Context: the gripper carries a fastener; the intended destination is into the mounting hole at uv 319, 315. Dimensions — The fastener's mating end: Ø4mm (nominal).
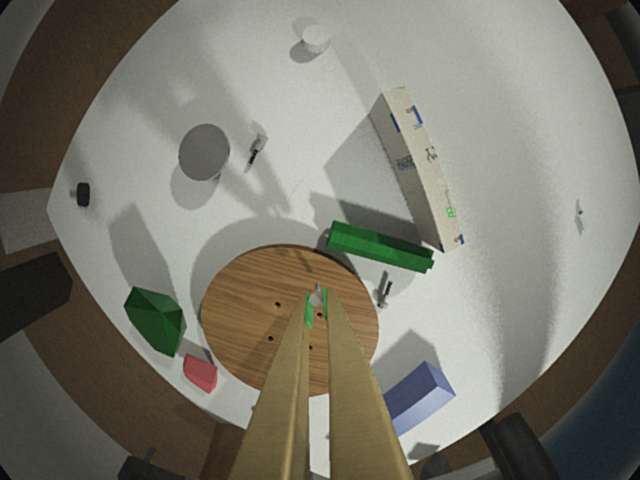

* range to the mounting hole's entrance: 19.4 cm
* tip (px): (317, 285)
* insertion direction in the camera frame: [0.02, -0.21, 0.98]
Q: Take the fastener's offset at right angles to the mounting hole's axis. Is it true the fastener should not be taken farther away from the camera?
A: No
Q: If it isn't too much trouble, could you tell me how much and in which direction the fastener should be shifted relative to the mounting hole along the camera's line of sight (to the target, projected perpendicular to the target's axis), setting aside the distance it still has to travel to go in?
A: 28.9 mm away from the camera
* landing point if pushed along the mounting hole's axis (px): (317, 281)
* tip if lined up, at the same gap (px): (319, 319)
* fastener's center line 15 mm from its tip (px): (316, 294)
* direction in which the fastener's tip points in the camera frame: [0.02, -0.21, 0.98]
